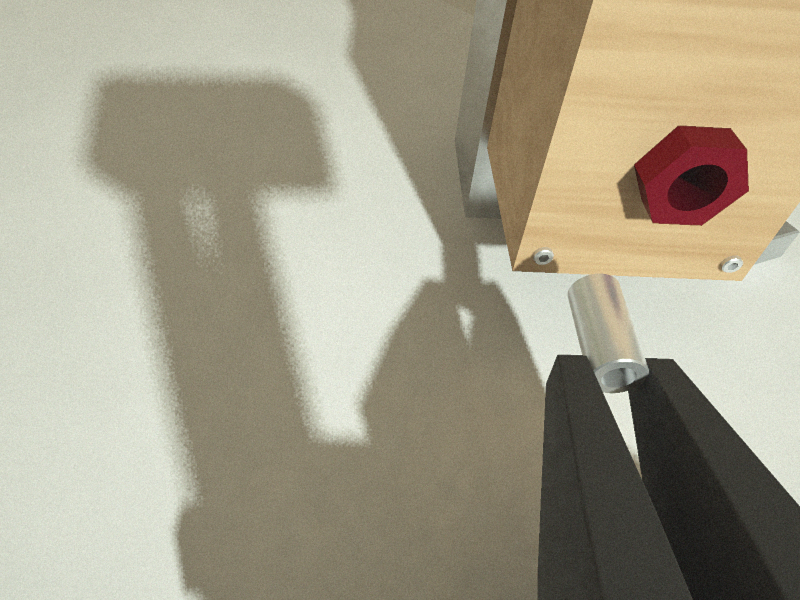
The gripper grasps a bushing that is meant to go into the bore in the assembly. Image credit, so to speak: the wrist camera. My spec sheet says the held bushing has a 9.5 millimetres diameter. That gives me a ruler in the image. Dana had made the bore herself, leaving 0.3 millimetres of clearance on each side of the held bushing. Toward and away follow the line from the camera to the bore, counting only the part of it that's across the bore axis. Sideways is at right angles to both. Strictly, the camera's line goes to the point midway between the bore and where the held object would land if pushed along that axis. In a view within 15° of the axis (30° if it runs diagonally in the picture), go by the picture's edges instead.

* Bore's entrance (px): (697, 188)
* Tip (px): (593, 291)
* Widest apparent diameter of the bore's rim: 65 px
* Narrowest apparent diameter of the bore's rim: 40 px
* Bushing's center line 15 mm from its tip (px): (612, 355)
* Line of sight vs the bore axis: 45°
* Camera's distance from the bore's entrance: 11.6 cm
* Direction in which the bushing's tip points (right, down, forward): [0.02, -0.73, 0.68]
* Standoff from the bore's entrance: 0.011 m
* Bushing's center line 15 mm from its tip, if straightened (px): (615, 355)
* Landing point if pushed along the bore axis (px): (580, 253)
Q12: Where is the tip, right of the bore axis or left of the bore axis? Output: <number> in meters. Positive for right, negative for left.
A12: -0.023
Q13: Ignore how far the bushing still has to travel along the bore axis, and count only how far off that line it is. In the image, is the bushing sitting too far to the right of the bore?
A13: No
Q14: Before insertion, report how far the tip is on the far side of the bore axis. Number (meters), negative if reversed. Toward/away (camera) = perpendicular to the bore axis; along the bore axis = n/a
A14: 0.004
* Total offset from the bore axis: 0.023 m
